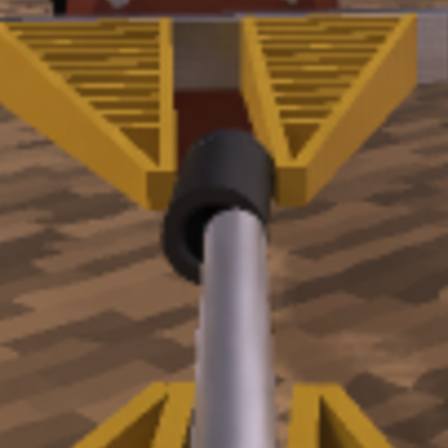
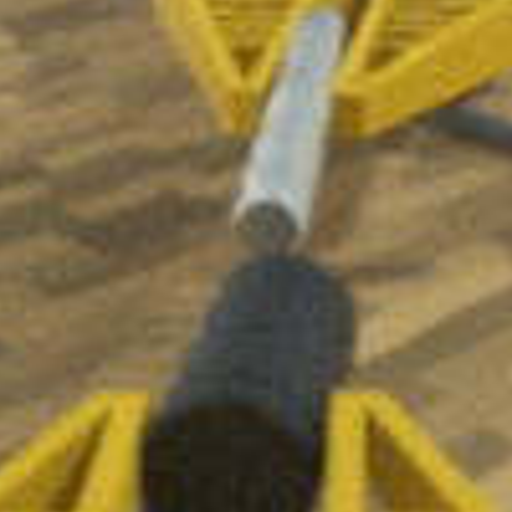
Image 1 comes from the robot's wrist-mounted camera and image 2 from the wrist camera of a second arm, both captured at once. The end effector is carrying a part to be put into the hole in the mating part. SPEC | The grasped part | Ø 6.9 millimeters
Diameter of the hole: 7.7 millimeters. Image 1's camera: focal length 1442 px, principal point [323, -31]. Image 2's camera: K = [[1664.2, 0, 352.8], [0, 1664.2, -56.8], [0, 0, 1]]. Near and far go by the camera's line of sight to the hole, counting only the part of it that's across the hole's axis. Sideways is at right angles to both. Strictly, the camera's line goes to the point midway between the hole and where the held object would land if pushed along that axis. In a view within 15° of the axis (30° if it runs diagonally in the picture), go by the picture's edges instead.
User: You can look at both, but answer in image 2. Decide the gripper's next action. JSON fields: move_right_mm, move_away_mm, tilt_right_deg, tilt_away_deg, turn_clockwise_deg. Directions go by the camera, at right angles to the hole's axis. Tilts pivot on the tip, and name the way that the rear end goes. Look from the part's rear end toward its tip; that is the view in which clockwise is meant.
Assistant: {"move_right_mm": 4.6, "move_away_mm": 2.7, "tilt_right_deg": 4, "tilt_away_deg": 0, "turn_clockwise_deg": 0}
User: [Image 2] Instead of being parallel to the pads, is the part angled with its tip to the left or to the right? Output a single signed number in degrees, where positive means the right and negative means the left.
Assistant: 4
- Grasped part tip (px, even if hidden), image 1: [234, 237]
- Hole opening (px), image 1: [214, 237]
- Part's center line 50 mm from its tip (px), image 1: [234, 430]
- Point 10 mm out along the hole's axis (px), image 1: [207, 266]
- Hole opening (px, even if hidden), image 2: [283, 324]
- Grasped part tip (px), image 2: [267, 229]
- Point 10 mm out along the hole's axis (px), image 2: [300, 280]
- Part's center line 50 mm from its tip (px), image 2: [308, 75]
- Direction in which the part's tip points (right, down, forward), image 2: [-0.05, 0.21, -0.98]
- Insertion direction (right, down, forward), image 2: [-0.11, 0.18, -0.98]
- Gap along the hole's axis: 12 mm
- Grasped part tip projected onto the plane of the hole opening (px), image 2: [245, 277]
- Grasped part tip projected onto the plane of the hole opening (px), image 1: [240, 204]
